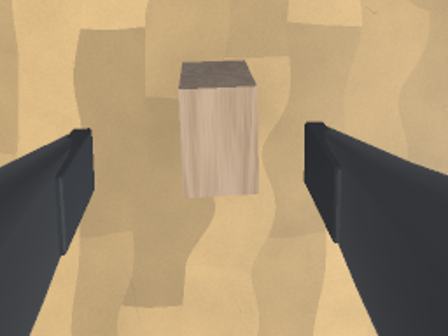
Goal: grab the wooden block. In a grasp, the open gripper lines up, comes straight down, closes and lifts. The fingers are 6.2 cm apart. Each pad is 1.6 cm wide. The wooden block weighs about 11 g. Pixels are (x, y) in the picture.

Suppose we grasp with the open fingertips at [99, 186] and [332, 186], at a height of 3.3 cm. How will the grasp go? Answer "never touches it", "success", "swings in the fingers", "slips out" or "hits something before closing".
never touches it
